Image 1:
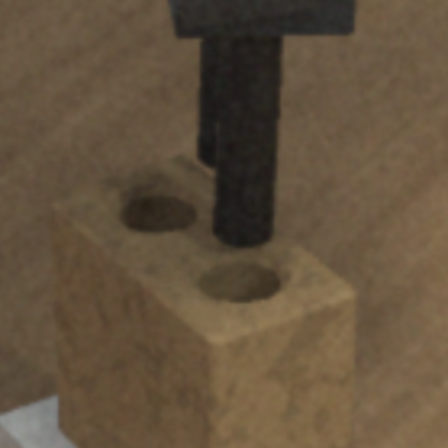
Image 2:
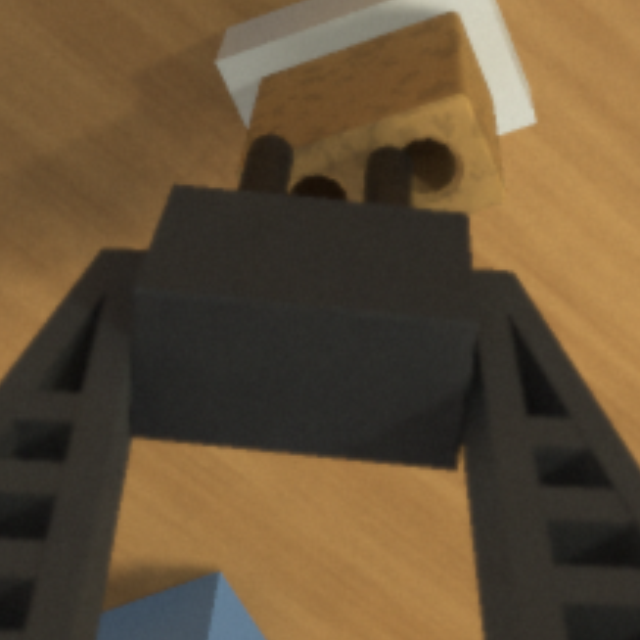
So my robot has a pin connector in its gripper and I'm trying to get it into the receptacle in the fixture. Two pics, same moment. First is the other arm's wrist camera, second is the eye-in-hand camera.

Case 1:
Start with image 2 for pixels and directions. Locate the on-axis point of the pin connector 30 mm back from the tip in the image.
[306, 325]

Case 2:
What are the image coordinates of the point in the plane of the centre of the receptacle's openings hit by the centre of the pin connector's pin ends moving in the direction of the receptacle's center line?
[330, 154]

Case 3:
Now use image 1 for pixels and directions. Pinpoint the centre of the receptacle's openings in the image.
[197, 240]

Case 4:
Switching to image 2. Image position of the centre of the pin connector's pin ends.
[329, 160]

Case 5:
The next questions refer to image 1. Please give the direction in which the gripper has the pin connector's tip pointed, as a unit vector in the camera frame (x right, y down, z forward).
[0.04, 0.88, 0.48]

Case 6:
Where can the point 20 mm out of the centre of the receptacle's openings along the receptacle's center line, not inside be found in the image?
[195, 17]

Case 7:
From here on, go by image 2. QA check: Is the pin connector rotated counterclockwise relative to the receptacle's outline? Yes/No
No

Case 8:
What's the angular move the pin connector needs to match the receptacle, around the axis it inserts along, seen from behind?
26 degrees counterclockwise

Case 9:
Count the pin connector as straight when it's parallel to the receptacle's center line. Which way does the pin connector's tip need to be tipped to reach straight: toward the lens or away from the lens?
Toward the lens, by 2°.

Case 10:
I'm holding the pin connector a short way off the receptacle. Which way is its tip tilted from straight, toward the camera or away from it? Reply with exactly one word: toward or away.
away

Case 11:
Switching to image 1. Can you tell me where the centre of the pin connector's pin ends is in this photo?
[234, 194]

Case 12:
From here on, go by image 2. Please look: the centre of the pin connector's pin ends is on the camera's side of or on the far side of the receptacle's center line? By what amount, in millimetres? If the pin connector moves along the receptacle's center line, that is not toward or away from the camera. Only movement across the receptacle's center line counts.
camera's side, 3.4 mm

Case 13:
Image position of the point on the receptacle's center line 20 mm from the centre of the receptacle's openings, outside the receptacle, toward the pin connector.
[365, 298]

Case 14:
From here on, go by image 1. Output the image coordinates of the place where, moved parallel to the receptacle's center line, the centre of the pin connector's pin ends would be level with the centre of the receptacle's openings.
[234, 209]

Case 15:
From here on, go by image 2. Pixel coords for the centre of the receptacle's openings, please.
[371, 187]

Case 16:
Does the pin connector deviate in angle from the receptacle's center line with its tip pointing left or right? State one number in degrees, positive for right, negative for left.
0

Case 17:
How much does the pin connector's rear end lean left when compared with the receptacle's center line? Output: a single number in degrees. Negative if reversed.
0
